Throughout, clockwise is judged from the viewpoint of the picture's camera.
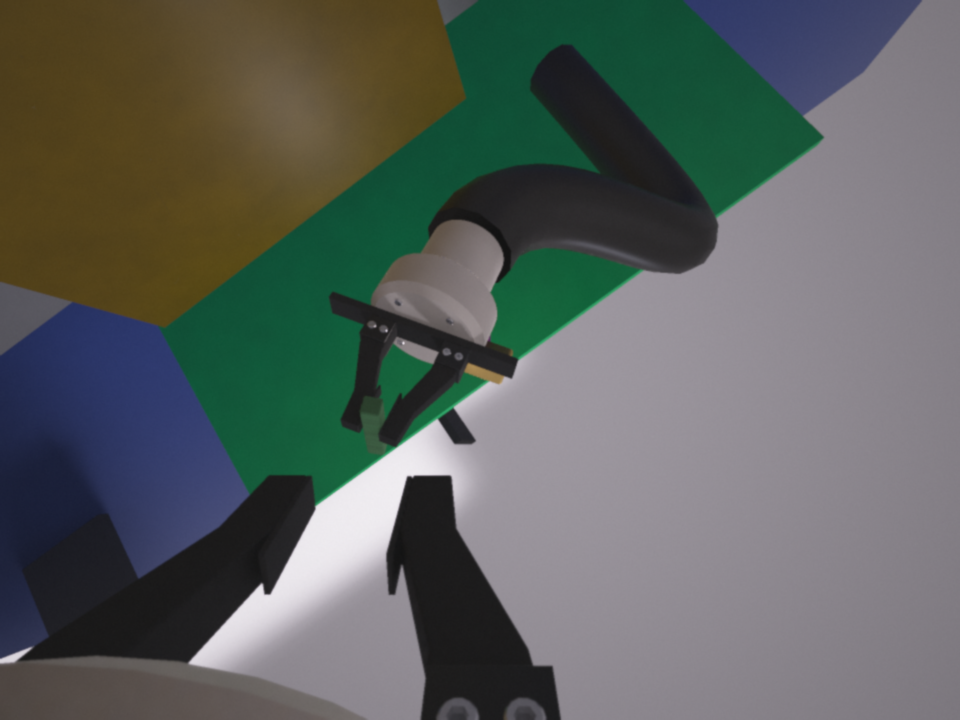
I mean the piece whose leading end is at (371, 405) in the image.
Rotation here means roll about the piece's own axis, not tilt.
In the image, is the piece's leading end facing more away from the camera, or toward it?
toward

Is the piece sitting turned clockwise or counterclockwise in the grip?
counterclockwise
